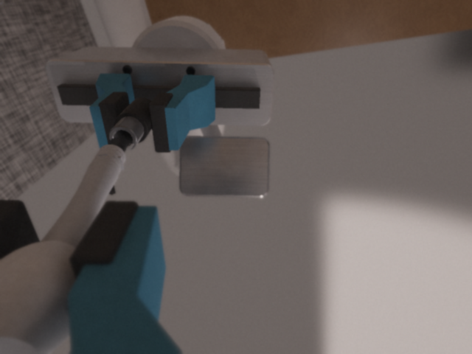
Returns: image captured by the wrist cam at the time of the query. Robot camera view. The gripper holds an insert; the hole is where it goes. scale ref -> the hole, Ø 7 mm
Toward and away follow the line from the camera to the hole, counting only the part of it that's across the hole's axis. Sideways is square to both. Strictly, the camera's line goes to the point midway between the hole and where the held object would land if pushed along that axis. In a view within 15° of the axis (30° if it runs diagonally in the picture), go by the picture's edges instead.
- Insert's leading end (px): (118, 145)
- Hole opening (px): (122, 139)
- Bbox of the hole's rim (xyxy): [113, 130, 132, 147]
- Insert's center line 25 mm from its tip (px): (97, 182)
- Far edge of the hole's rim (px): (117, 145)
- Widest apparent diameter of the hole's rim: 20 px
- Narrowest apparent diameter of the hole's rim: 16 px
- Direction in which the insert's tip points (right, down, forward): [-0.10, -0.52, 0.85]
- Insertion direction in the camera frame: [0.01, -0.53, 0.85]
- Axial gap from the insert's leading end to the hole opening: 5.1 mm
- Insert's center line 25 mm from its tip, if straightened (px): (87, 183)
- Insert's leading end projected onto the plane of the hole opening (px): (122, 139)
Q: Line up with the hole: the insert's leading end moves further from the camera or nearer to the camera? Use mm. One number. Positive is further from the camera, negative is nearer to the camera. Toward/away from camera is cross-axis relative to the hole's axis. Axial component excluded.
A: 0.0
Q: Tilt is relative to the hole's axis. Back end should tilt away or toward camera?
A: away
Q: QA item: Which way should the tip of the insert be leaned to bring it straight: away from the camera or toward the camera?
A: The tip should be leaned 4.5° toward the camera.
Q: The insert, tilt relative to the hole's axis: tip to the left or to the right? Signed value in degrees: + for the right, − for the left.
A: -4.7
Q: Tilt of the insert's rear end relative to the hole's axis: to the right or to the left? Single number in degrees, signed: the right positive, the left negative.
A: 4.7
